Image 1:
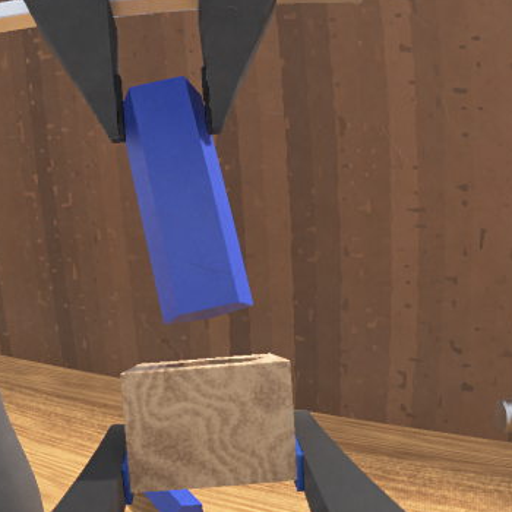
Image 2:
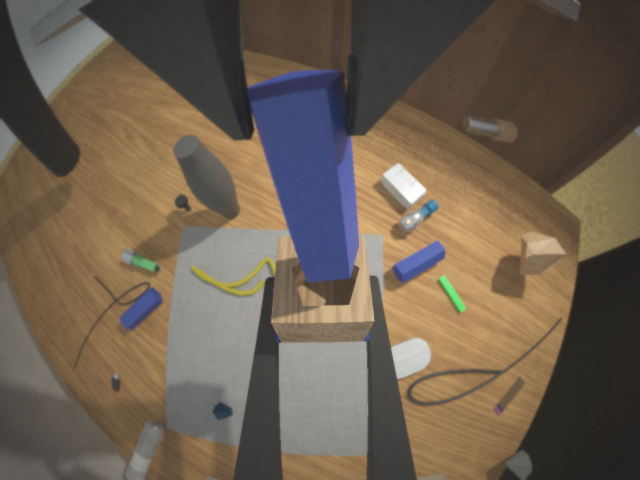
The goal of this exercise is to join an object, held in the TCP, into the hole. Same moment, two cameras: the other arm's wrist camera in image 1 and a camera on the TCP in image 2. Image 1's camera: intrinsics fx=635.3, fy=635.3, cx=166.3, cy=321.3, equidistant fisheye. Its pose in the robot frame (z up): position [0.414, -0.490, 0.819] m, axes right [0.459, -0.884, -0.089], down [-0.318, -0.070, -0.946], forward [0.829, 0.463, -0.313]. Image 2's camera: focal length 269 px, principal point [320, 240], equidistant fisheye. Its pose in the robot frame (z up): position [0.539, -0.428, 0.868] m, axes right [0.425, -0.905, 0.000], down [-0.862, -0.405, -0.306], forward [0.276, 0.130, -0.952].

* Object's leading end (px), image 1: [209, 313]
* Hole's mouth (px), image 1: [210, 362]
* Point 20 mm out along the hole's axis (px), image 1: [204, 288]
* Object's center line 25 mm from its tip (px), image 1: [189, 226]
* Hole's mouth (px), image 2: [325, 278]
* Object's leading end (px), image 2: [327, 257]
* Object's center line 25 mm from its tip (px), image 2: [317, 208]
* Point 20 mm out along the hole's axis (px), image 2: [326, 251]
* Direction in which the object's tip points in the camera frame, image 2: [0.15, 0.67, 0.73]
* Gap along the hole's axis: 1.33 cm
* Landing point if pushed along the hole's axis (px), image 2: [327, 274]
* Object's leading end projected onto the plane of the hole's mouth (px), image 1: [212, 361]

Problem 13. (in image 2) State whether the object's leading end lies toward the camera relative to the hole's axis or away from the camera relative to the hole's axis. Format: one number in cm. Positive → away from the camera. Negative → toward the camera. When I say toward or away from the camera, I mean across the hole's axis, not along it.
0.20

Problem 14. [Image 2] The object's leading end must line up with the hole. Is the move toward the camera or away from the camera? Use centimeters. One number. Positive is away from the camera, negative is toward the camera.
-0.20

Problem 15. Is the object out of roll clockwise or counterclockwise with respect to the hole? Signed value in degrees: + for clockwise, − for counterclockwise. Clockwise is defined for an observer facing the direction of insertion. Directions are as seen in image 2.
-0.5

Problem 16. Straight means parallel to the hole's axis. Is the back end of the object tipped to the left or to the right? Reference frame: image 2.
left

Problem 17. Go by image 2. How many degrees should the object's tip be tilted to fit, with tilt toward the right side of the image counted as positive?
-8.0°

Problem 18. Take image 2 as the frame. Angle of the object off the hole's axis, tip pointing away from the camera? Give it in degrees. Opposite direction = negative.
-5.1

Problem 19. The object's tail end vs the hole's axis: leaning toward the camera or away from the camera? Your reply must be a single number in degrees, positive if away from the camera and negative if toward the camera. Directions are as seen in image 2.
5.1
